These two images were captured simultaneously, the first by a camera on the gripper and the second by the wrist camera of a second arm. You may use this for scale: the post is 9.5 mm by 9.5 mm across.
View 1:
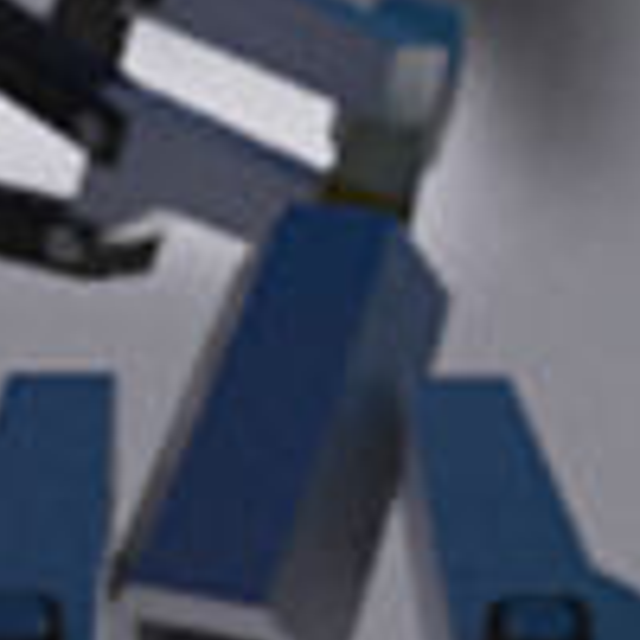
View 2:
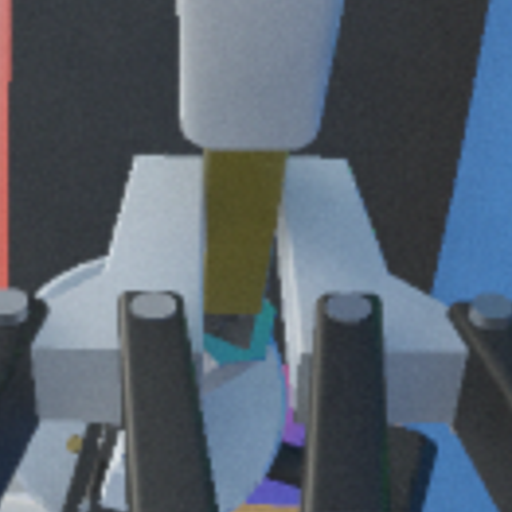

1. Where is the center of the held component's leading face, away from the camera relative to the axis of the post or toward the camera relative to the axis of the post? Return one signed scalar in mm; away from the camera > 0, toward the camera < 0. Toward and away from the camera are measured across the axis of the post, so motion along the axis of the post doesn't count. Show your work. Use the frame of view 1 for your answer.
View 1: leading end at (344, 280), post at (357, 236)
View 2: leading end at (229, 315), post at (232, 285)
Let g be the gap along the axis, d the offset away from view 1's camera, and s the offset to the right in view 1
s ≈ 0.0 mm
In view 1 it looks 3.9 mm out along the axis: 0.27 g + 0.96 d = 3.9
In view 2 it looks 5.2 mm out along the axis: 0.37 g + 0.06 d - 0.93 s = 5.2
Solving: g = 14.0 mm, d = 0.1 mm
Answer: 0.1

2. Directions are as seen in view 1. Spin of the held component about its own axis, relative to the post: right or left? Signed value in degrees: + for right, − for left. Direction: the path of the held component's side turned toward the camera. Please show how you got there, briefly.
Across its leading end, its midline runs from (243, 265) to (447, 294)
Matched to the post, that would run from (244, 247) to (443, 312)
So it's rolled about 14° left
Answer: -14

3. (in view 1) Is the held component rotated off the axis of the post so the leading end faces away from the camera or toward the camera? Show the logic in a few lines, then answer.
If it were straight, the held component would be seen about 17° from end-on
It's seen about 44° from end-on
Its tail end leans 44 - 17 = 27° away from the camera, so its leading end points toward the camera
Answer: Toward
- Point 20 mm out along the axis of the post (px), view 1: (339, 299)
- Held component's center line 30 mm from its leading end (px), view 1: (252, 536)
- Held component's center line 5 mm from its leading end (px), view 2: (215, 324)
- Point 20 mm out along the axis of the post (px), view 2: (228, 326)
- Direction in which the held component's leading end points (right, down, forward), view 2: [0.44, -0.46, -0.77]
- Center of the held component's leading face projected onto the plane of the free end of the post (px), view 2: (232, 285)
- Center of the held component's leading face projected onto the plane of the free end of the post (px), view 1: (356, 237)

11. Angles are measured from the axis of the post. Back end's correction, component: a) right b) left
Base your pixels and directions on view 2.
a

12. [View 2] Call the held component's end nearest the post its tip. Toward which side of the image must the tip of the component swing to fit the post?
Left
